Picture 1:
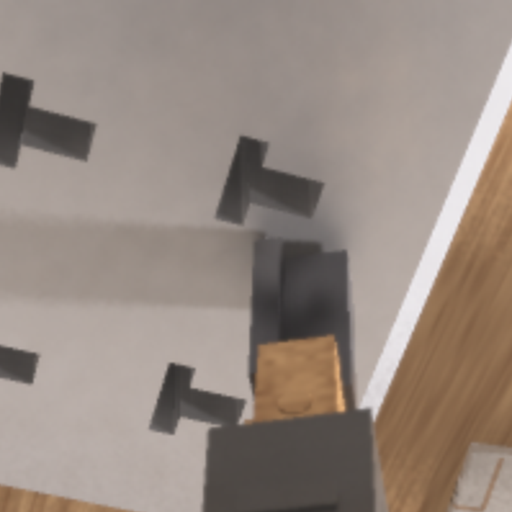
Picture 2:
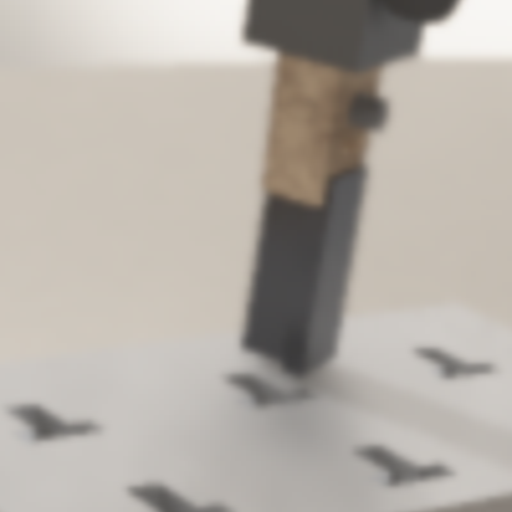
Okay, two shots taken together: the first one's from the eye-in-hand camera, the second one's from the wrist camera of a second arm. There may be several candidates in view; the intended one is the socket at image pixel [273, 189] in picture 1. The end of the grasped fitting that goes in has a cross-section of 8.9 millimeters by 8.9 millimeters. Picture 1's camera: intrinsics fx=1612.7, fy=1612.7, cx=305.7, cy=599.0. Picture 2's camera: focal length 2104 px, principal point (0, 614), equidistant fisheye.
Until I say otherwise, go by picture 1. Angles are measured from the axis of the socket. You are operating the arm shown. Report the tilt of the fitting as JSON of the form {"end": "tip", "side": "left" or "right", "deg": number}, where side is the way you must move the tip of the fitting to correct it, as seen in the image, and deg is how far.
{"end": "tip", "side": "left", "deg": 3.3}

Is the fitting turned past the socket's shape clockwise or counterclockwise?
counterclockwise

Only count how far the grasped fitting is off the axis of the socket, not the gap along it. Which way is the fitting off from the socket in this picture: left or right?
right

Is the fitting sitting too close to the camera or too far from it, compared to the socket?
Too far

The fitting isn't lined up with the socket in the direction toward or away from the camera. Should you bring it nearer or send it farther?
Nearer

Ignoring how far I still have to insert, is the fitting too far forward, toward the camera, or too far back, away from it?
It's too far back.
